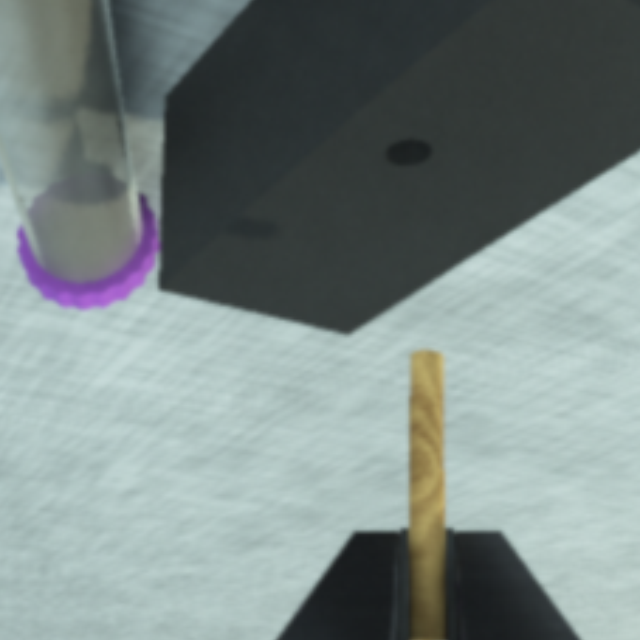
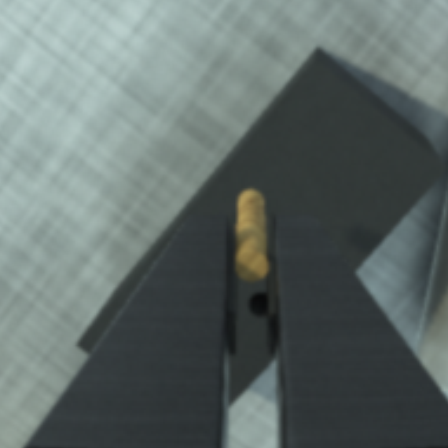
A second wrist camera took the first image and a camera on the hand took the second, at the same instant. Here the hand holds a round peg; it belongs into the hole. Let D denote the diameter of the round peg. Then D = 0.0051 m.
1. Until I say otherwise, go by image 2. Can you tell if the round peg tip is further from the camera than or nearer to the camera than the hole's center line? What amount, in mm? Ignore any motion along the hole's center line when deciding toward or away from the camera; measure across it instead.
Nearer, 27.5 mm

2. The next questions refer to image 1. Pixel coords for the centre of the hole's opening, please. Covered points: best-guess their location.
(408, 153)

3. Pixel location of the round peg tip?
(426, 356)

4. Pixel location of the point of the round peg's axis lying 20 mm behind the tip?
(427, 484)

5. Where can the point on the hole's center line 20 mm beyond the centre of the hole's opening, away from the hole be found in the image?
(422, 285)

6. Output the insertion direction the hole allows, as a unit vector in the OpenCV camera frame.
[-0.10, -0.93, 0.37]

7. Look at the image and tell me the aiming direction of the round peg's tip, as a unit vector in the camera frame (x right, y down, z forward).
[-0.01, -0.93, 0.36]

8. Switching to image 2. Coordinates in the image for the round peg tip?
(251, 202)

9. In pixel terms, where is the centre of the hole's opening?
(261, 304)

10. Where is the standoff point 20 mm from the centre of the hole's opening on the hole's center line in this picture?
(254, 338)

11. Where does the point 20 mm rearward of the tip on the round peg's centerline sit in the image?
(251, 228)

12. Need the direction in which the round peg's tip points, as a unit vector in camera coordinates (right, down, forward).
[-0.01, -0.11, 0.99]

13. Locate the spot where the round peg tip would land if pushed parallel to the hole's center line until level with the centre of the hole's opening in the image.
(258, 183)

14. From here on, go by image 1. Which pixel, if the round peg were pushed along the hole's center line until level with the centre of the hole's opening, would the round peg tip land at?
(416, 255)
